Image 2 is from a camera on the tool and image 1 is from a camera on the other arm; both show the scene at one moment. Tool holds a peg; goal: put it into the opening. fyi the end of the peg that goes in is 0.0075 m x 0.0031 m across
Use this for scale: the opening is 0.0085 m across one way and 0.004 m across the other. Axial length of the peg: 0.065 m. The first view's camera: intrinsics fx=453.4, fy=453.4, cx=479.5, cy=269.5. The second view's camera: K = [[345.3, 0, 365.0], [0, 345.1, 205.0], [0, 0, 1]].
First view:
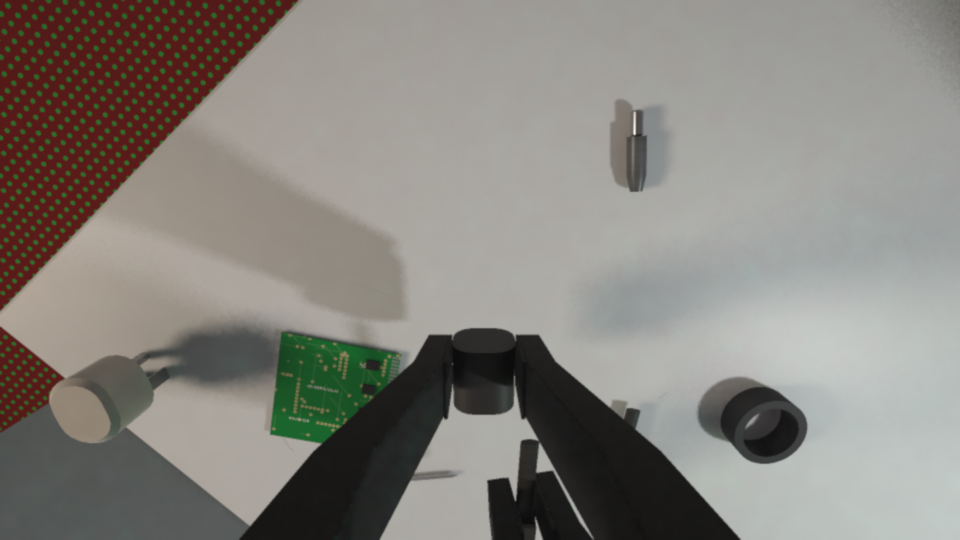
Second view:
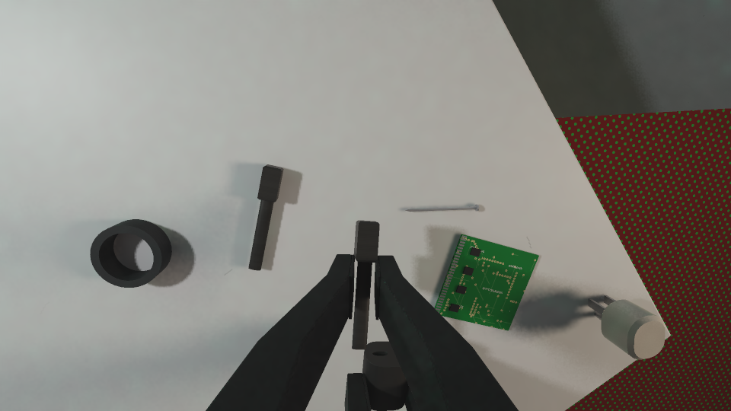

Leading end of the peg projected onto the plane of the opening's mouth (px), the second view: [357, 368]
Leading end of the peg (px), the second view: [359, 348]
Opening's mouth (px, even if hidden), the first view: [493, 399]

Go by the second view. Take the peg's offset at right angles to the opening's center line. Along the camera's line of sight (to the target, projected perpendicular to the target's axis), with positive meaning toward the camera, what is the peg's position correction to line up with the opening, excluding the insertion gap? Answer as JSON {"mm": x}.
{"mm": -15.1}

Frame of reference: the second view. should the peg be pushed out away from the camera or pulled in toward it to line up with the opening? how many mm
pushed out away from the camera, 15.1 mm

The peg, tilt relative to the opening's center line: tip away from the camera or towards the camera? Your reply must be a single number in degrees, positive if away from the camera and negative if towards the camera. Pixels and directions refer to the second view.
-10.8

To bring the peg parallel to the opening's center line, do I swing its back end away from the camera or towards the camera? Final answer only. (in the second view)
Towards

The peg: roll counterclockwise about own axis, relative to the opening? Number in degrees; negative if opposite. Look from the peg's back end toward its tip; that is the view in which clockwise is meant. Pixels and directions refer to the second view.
-0.7
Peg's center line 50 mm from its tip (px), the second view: [365, 250]

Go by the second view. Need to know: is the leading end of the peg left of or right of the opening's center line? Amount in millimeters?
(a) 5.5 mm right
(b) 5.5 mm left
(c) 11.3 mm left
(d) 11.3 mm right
c

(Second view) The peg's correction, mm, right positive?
11.3 mm

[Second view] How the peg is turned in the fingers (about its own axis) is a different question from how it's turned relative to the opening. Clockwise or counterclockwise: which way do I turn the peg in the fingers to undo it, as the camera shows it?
clockwise

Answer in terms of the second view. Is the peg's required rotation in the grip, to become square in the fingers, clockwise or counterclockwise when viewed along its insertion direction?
Clockwise
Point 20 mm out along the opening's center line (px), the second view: [383, 320]
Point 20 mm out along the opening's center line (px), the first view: [492, 440]
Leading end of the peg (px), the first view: [529, 442]
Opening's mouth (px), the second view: [380, 353]
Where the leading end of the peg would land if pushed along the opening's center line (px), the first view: [530, 416]

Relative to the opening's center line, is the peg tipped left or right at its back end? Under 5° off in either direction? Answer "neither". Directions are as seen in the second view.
neither

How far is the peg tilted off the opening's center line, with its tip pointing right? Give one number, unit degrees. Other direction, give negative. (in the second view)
+1.4
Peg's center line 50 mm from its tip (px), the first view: [522, 522]

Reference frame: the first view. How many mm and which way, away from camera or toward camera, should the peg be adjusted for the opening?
11.2 mm away from the camera.

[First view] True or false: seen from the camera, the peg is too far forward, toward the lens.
True

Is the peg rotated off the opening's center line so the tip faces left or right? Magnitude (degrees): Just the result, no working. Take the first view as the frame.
Right, 1.8°

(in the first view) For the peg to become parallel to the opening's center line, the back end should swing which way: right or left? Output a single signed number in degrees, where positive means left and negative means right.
-1.8
